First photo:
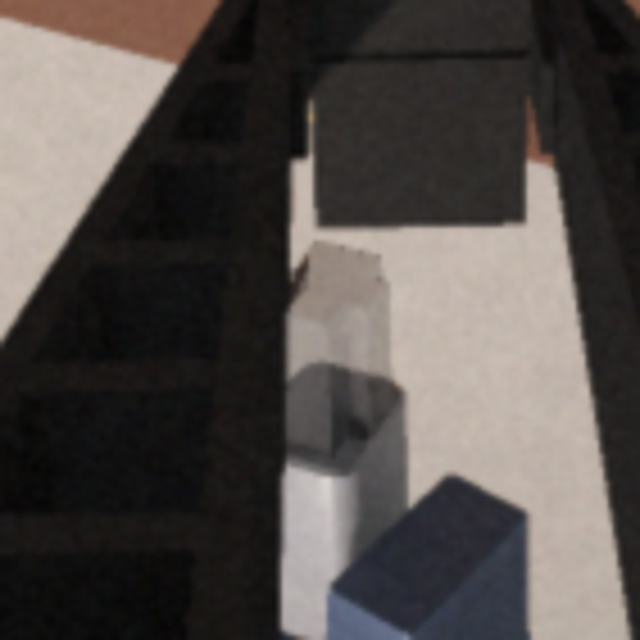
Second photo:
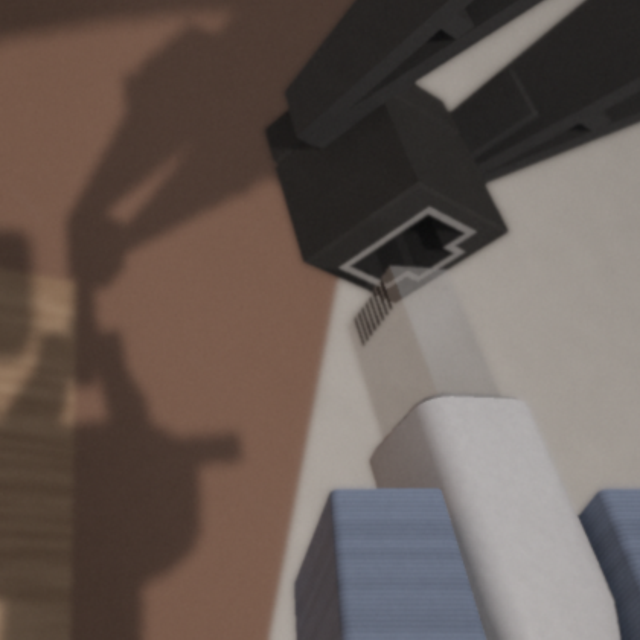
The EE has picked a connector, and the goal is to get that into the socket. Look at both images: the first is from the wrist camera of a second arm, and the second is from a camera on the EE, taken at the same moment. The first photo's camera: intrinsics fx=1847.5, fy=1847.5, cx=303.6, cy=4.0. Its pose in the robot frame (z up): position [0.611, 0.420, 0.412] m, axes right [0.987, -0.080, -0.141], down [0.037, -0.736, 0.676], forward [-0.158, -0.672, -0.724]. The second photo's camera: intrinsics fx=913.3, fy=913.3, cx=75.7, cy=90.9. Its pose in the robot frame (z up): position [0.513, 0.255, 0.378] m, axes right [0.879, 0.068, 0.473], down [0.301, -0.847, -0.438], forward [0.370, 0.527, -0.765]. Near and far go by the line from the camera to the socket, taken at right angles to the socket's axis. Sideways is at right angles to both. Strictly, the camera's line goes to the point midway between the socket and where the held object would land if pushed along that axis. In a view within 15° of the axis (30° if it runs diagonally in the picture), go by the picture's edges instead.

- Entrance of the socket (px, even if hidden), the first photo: [416, 172]
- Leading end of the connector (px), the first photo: [321, 279]
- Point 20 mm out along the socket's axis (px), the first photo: [418, 358]
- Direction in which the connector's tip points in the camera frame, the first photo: [-0.04, -0.89, -0.45]
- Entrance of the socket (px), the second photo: [406, 249]
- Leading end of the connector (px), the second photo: [394, 297]
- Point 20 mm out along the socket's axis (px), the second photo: [468, 403]
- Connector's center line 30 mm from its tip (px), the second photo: [505, 598]
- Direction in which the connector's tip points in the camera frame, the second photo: [-0.07, -0.69, 0.72]
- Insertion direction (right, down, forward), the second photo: [-0.07, -0.69, 0.72]
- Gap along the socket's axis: 10.3 mm
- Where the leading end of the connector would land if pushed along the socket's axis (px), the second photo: [366, 222]
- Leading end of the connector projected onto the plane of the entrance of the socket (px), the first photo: [318, 181]
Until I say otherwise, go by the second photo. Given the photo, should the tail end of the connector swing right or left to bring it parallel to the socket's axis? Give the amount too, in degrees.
0 deg
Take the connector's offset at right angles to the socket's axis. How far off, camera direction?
8.1 mm too close to the camera.
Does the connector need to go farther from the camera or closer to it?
Farther from the camera, by 8.1 mm.
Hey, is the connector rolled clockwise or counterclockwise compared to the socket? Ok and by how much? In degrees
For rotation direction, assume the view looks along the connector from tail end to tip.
Counterclockwise, 25 deg
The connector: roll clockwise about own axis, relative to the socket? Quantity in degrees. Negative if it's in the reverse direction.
-25
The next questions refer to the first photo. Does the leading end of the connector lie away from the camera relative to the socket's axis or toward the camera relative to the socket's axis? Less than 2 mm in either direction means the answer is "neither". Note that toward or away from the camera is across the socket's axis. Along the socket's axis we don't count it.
neither
